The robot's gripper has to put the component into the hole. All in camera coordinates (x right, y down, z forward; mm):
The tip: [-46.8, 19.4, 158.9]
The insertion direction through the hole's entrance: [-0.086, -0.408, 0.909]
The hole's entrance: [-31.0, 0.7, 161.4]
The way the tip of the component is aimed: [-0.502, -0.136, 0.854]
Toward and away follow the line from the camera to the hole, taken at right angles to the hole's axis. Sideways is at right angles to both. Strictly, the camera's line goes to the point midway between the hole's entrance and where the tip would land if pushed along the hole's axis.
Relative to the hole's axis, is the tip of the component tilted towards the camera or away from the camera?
away
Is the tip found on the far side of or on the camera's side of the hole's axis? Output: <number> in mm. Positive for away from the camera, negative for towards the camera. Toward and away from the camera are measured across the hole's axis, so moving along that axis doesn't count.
20.7
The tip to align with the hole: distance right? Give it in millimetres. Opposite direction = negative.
10.3
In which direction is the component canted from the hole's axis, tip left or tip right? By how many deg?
left, 19°
